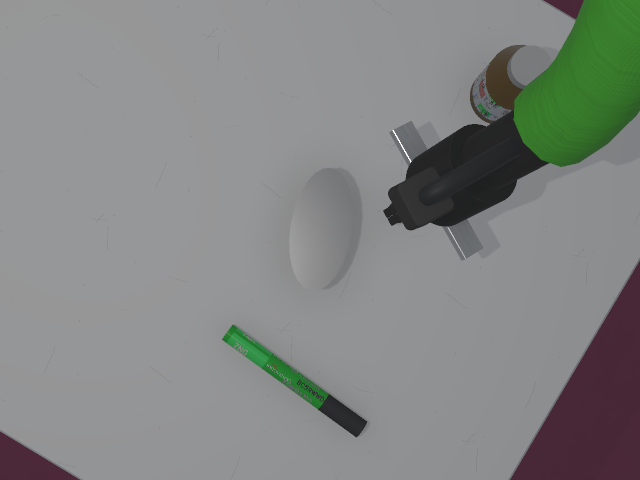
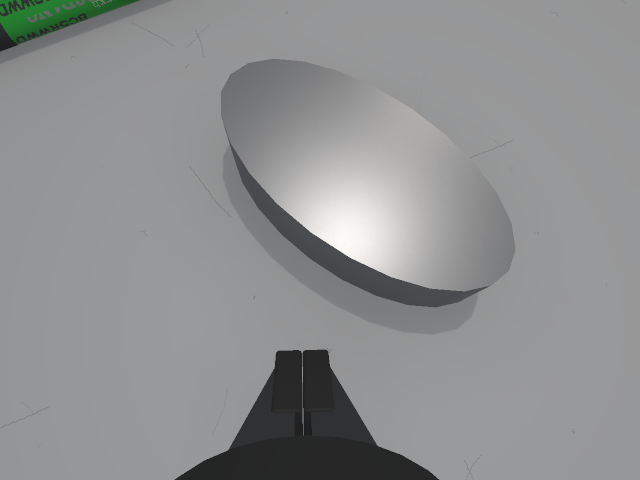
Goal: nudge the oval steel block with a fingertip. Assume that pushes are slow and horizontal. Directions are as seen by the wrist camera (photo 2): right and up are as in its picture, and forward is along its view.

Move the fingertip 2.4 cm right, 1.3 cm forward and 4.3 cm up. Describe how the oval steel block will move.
It slides, and turns counterclockwise by about 20° (seen from above).

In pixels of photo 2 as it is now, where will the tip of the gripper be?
(378, 235)

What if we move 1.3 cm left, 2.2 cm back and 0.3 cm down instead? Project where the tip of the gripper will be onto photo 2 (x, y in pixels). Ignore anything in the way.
(248, 419)

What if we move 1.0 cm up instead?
(302, 346)

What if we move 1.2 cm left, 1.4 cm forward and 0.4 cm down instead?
(265, 382)

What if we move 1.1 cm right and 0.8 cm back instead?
(341, 389)

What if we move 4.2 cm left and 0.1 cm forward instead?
(157, 380)
